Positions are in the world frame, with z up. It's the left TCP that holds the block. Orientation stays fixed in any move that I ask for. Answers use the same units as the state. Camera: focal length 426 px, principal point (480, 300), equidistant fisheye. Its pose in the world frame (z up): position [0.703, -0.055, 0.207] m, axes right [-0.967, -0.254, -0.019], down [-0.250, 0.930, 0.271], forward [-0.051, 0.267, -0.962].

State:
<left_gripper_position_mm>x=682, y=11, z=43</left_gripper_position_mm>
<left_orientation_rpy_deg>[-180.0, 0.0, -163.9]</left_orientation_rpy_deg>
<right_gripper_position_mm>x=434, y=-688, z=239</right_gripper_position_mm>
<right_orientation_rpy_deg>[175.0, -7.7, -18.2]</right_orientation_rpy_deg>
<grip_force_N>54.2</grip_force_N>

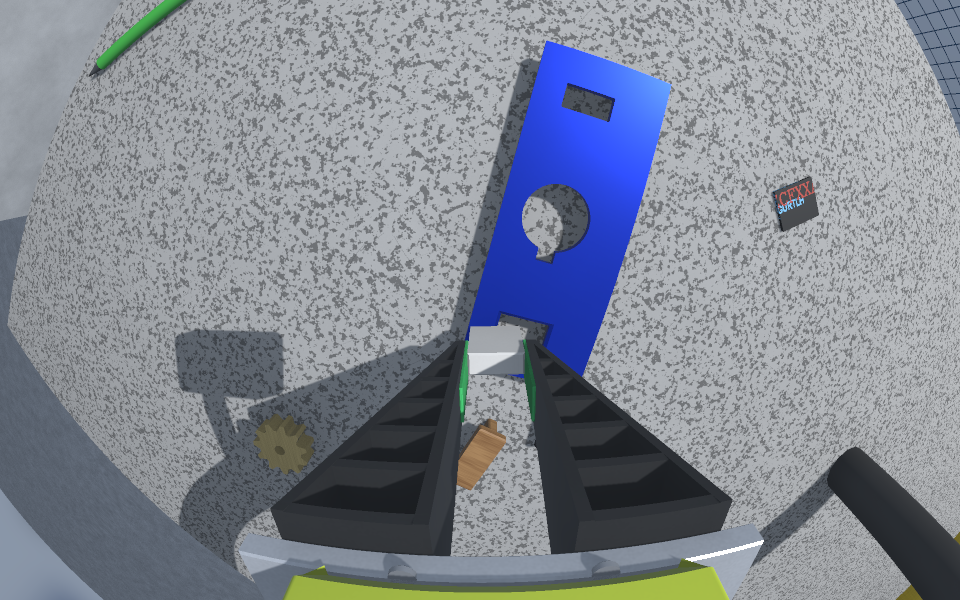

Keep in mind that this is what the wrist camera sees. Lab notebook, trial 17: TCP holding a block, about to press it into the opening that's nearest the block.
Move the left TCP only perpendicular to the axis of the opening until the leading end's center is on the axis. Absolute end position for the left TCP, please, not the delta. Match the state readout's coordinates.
x=669, y=7, z=43

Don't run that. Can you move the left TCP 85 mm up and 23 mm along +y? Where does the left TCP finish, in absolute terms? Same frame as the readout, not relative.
x=682, y=34, z=128
